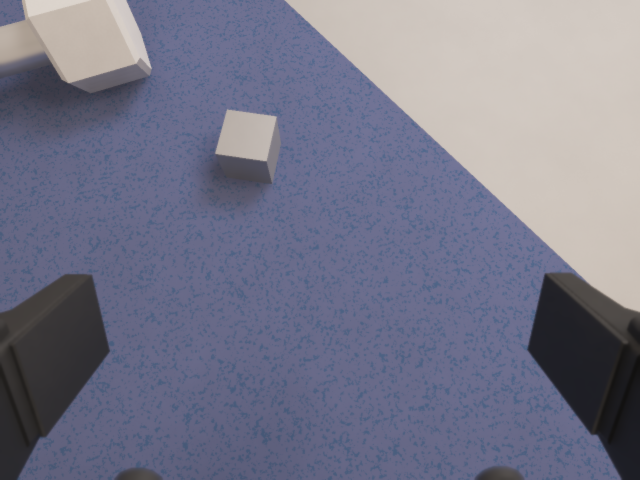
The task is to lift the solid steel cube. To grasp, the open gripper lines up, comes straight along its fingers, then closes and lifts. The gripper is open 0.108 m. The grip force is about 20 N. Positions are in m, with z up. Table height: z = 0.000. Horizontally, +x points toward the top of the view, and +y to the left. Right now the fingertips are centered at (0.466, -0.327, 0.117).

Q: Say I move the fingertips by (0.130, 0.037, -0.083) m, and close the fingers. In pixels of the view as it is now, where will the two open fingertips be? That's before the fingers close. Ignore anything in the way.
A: (150, 91) and (351, 91)

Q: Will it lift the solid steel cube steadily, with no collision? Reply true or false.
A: false
